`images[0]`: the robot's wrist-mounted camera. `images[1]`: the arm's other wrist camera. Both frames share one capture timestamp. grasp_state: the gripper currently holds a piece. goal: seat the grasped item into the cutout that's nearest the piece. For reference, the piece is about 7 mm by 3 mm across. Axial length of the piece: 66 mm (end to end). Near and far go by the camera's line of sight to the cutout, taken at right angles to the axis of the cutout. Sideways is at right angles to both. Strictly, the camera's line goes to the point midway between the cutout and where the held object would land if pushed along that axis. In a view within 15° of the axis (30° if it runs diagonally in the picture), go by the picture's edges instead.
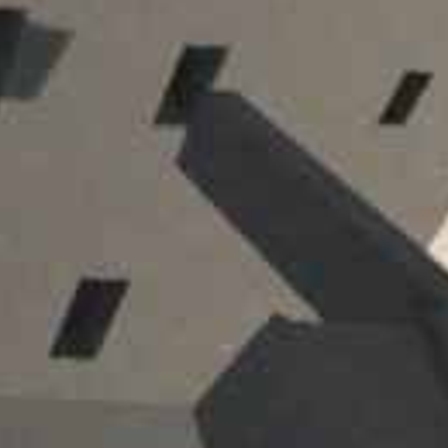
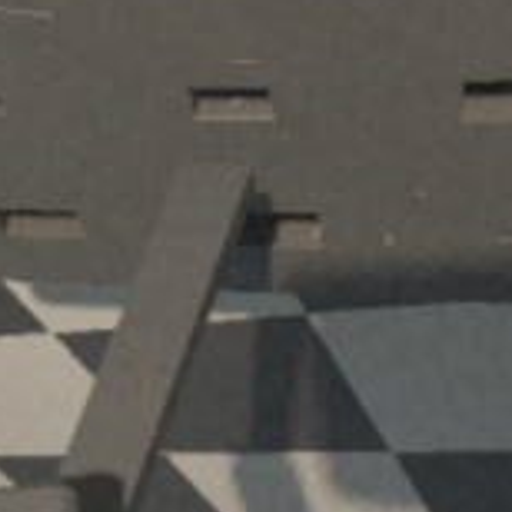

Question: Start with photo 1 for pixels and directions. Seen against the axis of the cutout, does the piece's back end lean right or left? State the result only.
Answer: Right
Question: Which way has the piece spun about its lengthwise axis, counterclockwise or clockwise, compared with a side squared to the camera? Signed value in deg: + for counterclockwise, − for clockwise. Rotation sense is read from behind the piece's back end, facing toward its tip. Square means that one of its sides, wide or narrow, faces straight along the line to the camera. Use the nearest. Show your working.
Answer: Across its tip, its midline runs from (189, 164) to (218, 89)
Square to the camera, that would run from (171, 157) to (237, 97)
So it's rolled about 34° counterclockwise
=> 34
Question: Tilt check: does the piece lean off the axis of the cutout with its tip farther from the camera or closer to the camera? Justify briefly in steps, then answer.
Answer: If it were straight, the piece would be seen about 38° from end-on
It's seen about 33° from end-on
Its back end leans 38 - 33 = 5° closer to the camera, so its tip points farther from the camera
=> Farther
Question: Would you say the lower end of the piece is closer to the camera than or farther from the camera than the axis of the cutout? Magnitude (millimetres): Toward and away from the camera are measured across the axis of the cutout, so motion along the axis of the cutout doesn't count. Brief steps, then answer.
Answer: Photo 1: tip at (203, 128), cutout at (188, 88)
Photo 2: tip at (219, 172), cutout at (230, 104)
Let g be the gap along the axis, d the offset away from photo 1's camera, and s the offset to the right in photo 1
s ≈ -0.9 mm
In photo 1 it looks 3.7 mm out along the axis: 0.59 g + 0.81 d = 3.7
In photo 2 it looks 6.6 mm out along the axis: 0.75 g - 0.61 d - 0.26 s = 6.6
Solving: g = 7.7 mm, d = -1.0 mm
=> Closer, 1.0 mm
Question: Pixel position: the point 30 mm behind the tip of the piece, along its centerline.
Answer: (376, 290)
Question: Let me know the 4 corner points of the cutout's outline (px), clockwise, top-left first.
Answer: (184, 46), (227, 48), (192, 127), (151, 125)
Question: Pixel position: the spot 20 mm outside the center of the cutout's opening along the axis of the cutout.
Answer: (273, 202)
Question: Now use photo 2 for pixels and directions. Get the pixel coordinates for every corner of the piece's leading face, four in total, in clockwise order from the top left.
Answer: (183, 159), (251, 166), (256, 186), (189, 178)
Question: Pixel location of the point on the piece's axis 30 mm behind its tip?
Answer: (116, 443)
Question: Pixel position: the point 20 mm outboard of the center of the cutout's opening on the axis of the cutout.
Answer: (193, 269)
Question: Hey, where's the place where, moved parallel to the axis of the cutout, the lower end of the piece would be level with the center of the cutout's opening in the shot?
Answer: (233, 113)
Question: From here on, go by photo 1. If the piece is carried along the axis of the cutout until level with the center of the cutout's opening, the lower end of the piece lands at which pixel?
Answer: (174, 87)
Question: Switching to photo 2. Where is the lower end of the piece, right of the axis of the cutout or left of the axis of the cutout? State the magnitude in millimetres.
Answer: Right, 0.4 mm
